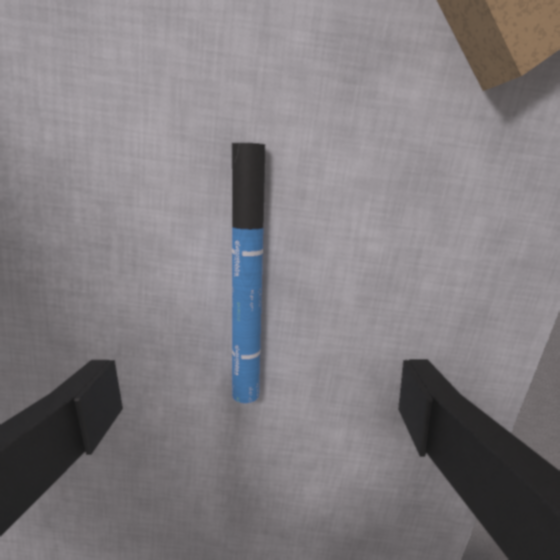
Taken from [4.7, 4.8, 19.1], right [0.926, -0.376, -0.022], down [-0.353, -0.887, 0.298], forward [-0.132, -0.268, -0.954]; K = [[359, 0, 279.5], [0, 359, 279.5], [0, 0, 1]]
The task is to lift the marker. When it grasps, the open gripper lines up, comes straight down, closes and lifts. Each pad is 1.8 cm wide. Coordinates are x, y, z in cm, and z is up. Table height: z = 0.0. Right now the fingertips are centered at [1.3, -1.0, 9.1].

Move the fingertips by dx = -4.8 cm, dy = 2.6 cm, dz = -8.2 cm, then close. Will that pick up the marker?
No.

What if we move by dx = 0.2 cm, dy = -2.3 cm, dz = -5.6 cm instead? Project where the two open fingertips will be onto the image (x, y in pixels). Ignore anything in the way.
[197, 355] and [382, 355]

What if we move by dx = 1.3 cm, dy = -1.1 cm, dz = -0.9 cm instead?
[178, 383] and [438, 383]
